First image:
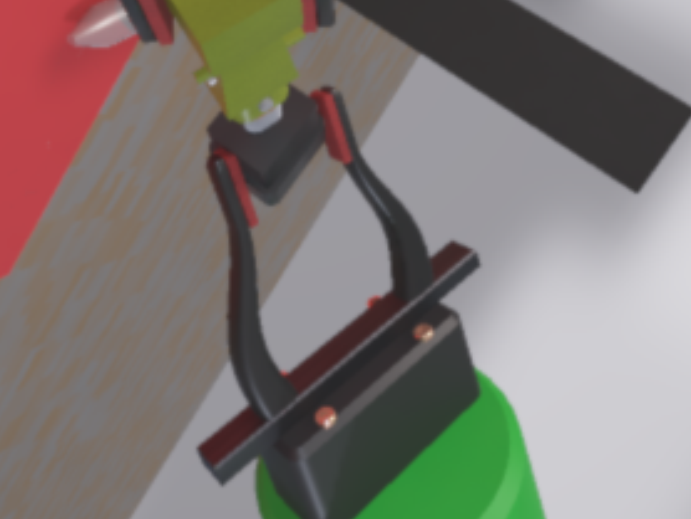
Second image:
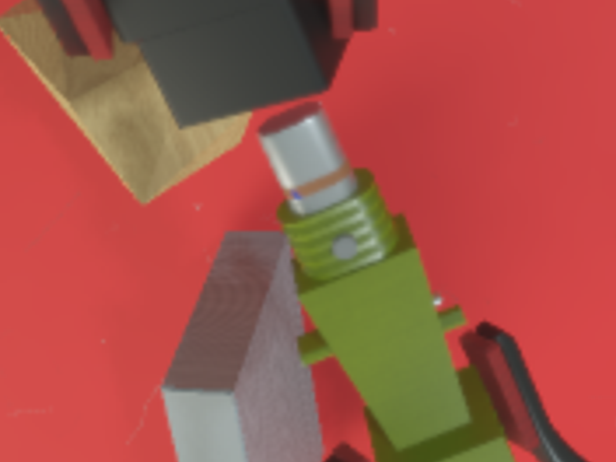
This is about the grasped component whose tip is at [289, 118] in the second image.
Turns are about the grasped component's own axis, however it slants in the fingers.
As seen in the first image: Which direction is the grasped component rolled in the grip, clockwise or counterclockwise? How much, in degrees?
29° counterclockwise

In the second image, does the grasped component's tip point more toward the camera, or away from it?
toward

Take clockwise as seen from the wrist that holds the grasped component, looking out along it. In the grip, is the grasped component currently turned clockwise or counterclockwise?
counterclockwise
